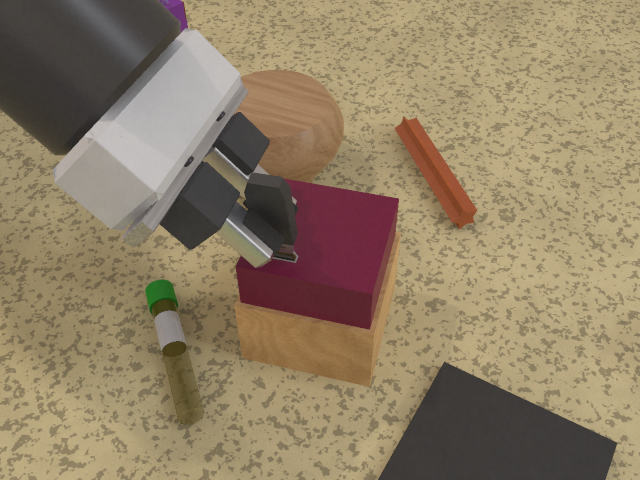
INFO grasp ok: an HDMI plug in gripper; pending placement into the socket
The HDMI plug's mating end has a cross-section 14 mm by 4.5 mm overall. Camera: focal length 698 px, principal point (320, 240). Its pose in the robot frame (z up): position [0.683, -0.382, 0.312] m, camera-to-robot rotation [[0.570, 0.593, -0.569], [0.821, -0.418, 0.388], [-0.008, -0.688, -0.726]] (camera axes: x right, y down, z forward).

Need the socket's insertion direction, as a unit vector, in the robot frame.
[0.00, 0.00, -1.00]
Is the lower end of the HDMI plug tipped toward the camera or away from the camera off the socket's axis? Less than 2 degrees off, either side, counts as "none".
away
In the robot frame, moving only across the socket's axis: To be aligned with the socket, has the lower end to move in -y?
no
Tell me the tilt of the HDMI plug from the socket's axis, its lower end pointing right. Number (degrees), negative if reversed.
+4
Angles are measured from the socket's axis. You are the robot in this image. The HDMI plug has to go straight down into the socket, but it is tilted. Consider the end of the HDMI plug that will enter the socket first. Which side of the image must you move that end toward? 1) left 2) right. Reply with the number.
1
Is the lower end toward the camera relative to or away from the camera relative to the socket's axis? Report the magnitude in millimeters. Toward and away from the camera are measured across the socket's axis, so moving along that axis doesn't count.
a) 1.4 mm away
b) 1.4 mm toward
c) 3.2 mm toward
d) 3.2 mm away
c
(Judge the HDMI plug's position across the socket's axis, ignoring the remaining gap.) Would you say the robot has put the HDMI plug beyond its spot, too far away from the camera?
No
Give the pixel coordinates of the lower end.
(279, 247)
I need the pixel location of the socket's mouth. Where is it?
(281, 254)
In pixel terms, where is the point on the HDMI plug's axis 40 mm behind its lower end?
(267, 191)
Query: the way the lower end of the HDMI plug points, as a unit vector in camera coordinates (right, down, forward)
[0.07, 0.58, 0.81]
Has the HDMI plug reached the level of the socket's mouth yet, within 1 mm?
no
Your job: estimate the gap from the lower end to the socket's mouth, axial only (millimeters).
8.2 mm
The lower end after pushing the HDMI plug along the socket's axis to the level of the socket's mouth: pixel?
(280, 259)
